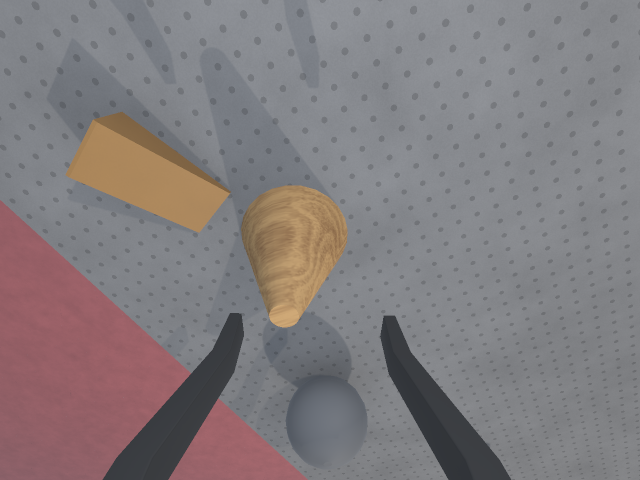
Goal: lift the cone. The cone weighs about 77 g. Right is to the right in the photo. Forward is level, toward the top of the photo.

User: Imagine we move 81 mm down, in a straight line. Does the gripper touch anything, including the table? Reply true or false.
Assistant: true

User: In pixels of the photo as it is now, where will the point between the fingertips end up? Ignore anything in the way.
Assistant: (314, 240)

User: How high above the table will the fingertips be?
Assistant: -2 mm

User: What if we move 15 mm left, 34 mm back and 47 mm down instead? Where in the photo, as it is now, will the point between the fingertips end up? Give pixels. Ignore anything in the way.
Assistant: (291, 311)

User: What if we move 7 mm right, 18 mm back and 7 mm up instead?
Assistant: (327, 363)
